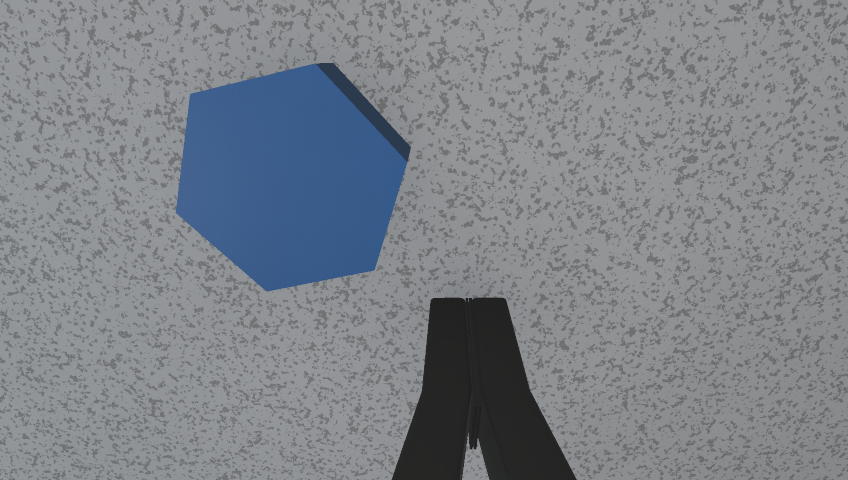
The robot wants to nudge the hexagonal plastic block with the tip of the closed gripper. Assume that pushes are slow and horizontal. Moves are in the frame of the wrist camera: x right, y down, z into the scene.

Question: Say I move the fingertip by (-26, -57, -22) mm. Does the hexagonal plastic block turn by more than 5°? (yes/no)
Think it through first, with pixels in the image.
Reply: The push goes from (467, 322) to (367, 107).
In the image, it goes mostly up.
The center of mass is at (299, 178).
The push's line passes right of the center of mass.
Pushing up, right of the center of mass, turns it counterclockwise.
Answer: yes

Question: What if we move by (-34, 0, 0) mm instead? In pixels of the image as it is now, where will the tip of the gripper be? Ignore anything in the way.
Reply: (350, 322)
